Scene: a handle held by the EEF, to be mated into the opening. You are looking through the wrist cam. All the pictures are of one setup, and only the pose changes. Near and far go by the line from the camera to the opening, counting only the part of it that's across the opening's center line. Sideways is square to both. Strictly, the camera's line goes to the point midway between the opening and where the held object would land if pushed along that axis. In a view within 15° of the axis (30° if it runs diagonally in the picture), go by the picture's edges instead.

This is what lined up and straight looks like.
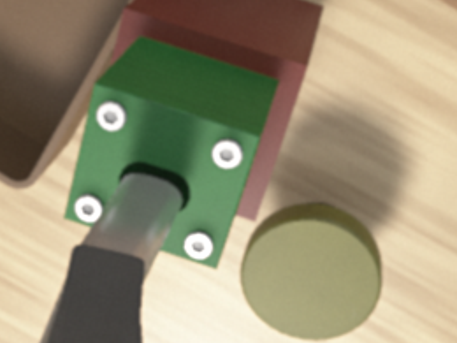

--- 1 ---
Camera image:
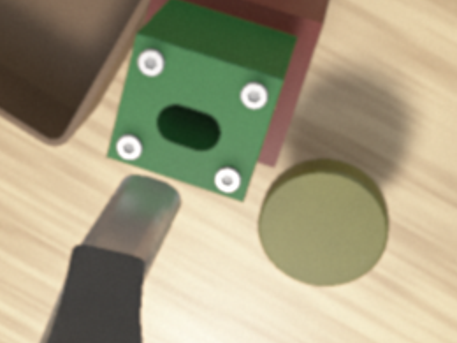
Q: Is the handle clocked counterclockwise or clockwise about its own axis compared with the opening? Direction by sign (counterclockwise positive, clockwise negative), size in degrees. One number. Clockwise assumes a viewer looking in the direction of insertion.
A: 0
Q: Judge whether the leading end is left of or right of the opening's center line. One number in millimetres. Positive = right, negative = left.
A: -0.1
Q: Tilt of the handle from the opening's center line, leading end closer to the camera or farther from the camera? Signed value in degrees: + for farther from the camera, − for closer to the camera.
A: 0
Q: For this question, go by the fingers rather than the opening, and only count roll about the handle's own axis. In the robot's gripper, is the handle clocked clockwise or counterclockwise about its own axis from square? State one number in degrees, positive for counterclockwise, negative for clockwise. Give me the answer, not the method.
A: 0

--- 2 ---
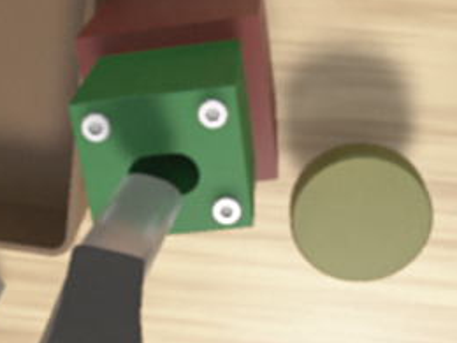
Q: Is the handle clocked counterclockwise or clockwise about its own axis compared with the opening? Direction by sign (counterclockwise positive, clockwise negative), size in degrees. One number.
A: -24
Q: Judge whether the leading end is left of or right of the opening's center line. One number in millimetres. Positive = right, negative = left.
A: -1.2
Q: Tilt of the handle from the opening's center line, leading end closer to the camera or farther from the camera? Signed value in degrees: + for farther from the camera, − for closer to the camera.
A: -2
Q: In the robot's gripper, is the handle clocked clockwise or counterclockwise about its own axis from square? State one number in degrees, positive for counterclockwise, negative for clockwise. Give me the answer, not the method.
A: 0

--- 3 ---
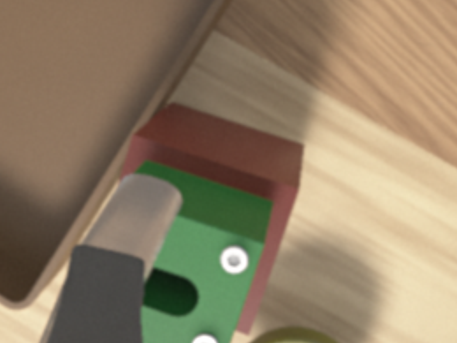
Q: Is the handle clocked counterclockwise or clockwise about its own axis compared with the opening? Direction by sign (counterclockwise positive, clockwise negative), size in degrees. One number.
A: 0
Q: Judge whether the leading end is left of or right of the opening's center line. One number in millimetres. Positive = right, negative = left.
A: -14.3
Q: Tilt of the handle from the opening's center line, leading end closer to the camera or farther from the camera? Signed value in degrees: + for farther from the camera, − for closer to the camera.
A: -10
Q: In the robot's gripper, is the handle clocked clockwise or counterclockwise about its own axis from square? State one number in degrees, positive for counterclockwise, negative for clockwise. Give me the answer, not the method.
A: 0

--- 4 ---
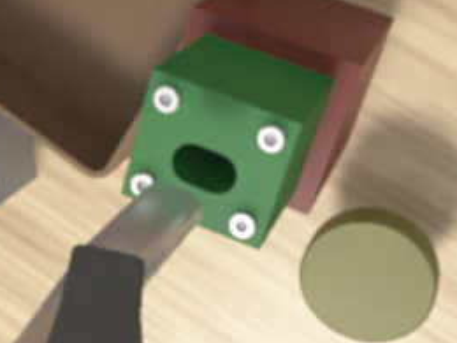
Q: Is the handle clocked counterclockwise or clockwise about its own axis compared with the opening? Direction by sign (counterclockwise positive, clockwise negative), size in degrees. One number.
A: 0
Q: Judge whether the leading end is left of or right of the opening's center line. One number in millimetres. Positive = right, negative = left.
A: 0.0
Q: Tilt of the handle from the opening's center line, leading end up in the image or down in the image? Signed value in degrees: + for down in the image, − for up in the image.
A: 0
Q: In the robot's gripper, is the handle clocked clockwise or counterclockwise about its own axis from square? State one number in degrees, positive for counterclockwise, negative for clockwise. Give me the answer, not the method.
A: 0

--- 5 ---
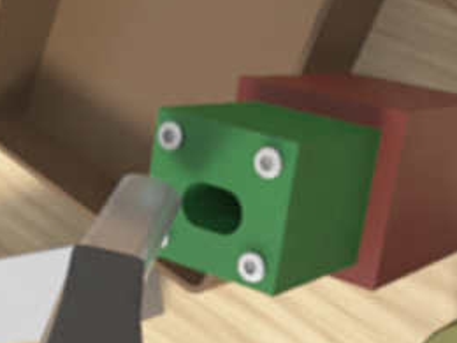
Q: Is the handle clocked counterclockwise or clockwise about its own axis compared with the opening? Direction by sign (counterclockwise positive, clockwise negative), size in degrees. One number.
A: -12
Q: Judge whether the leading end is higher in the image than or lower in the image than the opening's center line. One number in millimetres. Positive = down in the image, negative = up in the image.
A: -6.8
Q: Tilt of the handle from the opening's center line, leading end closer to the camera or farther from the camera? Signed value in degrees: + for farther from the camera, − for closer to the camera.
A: +20
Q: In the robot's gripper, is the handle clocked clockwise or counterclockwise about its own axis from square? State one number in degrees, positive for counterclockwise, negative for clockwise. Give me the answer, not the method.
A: 0

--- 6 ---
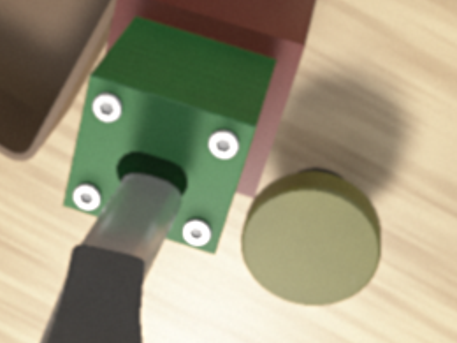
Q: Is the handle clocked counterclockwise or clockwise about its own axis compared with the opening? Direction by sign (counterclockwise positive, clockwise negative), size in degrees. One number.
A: 0
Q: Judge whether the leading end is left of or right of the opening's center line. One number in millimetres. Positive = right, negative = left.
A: +1.6
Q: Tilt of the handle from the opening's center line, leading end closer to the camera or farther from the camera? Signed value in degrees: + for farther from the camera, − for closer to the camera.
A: +4
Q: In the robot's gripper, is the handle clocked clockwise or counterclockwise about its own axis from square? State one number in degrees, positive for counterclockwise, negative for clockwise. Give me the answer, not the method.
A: 0

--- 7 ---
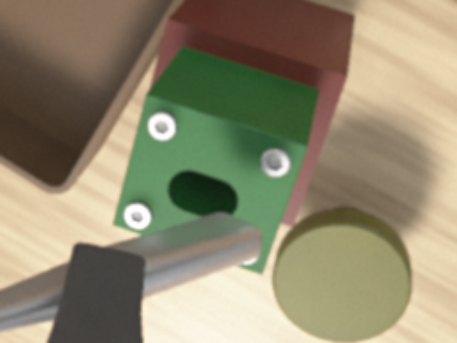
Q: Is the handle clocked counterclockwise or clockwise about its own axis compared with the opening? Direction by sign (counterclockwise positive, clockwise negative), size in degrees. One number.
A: +10
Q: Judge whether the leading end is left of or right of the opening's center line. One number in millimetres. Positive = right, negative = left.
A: +11.8
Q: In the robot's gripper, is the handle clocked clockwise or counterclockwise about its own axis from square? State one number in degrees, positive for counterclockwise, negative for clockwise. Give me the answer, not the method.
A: +10
